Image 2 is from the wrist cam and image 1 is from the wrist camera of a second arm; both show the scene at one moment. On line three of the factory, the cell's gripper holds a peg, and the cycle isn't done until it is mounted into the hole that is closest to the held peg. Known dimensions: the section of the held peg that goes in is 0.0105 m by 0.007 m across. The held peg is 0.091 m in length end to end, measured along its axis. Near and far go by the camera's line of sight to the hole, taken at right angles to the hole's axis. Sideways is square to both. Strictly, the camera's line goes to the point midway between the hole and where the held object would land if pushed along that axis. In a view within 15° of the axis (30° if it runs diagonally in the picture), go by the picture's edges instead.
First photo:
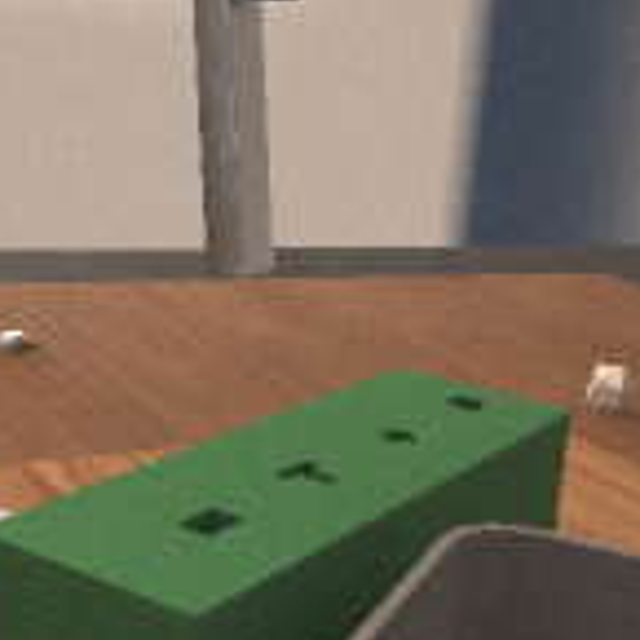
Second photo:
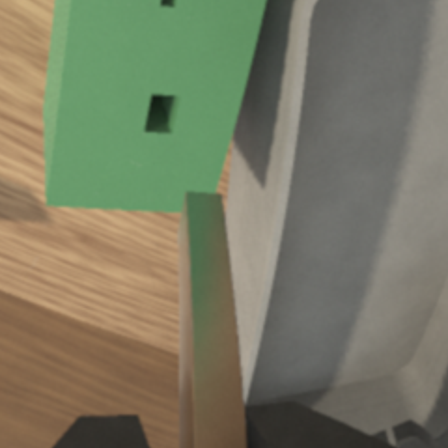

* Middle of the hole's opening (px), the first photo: [210, 522]
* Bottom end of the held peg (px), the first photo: [240, 272]
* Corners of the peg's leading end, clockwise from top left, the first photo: [206, 275], [238, 267], [274, 268], [243, 276]
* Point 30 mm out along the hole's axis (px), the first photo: [224, 351]
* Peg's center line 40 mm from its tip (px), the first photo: [228, 27]
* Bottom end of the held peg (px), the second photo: [199, 214]
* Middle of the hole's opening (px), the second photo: [162, 114]
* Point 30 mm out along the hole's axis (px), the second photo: [185, 189]
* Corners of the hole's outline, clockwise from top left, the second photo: [151, 93], [180, 96], [172, 133], [143, 132]
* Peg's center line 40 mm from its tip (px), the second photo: [209, 387]
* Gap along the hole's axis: 42.7 mm
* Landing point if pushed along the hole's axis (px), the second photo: [162, 100]
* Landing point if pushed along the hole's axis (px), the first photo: [221, 515]
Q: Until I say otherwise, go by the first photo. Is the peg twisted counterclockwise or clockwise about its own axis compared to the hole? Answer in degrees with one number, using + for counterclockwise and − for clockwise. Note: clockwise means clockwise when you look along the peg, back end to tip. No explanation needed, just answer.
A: 4.1
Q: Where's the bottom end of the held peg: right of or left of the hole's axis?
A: Right
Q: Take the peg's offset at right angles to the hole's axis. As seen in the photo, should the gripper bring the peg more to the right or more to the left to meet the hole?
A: It should bring it more to the left.
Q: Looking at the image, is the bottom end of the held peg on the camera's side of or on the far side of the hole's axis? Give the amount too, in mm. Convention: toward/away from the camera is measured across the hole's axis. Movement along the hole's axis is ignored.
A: Far side, 3.6 mm
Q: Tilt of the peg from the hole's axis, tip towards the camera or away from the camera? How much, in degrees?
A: Towards, 4.9°
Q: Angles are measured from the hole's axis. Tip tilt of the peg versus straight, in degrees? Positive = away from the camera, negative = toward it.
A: -4.9°
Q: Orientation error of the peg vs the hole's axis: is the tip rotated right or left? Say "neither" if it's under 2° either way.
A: Right
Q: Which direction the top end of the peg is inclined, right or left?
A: It is inclined to the left.
